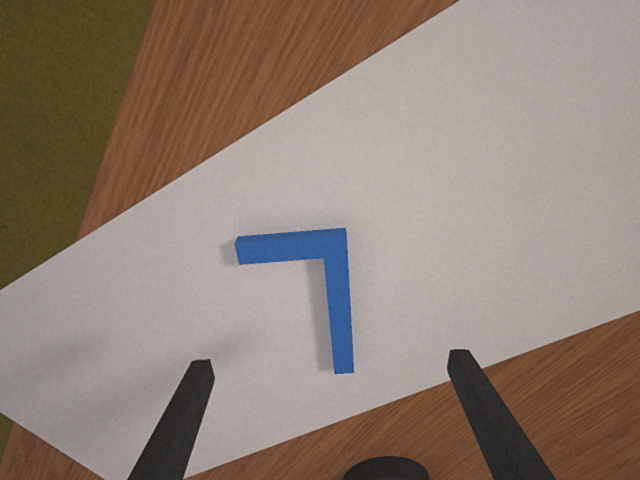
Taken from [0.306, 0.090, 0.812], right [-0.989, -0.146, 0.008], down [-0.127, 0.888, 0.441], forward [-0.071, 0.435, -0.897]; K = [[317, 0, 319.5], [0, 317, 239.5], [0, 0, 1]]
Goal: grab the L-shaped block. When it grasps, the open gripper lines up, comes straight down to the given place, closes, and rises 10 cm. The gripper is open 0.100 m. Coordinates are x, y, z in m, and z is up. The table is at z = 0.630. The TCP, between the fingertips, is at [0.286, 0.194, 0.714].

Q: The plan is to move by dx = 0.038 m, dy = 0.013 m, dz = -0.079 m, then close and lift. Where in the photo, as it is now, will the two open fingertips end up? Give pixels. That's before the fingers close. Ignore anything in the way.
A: [189, 280] and [341, 274]

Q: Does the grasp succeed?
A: No.

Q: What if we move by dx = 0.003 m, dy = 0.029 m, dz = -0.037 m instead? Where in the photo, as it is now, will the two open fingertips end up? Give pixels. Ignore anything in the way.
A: [226, 350] and [401, 343]

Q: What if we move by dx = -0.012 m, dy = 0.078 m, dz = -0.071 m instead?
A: [257, 367] and [393, 362]

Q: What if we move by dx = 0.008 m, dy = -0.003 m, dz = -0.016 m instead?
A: [205, 335] and [421, 326]

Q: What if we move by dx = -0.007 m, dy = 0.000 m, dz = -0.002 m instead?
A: [229, 366] and [461, 356]
